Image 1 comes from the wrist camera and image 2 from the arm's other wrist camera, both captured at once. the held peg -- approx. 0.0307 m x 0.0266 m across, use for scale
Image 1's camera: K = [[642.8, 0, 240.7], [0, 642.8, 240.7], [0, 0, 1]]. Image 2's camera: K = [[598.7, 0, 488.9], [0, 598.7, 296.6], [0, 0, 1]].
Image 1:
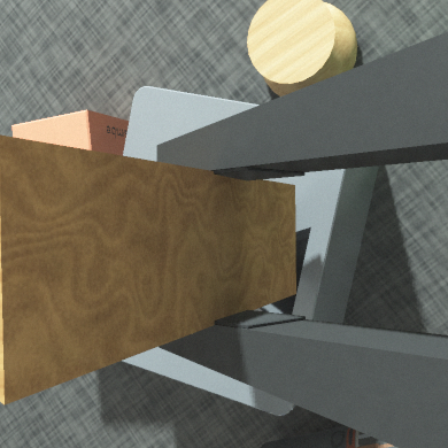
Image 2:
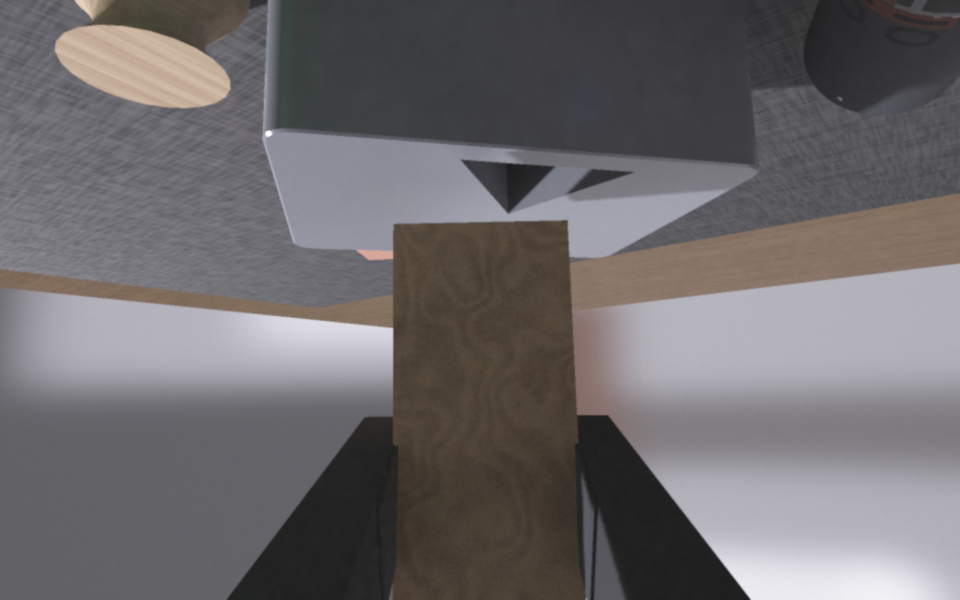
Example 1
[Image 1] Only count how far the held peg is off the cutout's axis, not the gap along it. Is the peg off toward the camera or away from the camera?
toward the camera
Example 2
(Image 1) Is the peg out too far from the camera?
No
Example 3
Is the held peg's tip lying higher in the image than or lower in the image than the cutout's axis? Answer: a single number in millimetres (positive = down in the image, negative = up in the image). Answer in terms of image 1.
-10
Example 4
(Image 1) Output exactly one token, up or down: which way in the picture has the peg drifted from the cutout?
up
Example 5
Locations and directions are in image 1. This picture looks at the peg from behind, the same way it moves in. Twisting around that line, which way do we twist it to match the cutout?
Clockwise.
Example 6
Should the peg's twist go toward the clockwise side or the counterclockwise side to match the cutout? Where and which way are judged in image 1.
clockwise
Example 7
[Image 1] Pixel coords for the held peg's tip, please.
(266, 239)
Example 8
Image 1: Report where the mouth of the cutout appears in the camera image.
(268, 274)
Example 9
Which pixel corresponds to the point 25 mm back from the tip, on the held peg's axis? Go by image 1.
(233, 242)
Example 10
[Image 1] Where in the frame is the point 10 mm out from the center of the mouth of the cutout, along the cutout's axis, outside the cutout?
(257, 276)
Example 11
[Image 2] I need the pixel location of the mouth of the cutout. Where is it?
(534, 184)
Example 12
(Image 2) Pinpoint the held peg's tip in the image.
(480, 235)
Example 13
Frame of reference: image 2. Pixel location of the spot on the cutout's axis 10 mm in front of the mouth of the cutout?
(536, 233)
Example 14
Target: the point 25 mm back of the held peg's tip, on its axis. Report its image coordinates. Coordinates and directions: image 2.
(483, 367)
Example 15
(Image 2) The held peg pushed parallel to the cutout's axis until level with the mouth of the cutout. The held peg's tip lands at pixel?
(479, 180)
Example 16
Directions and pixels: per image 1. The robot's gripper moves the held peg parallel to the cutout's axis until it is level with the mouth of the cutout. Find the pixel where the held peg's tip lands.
(278, 238)
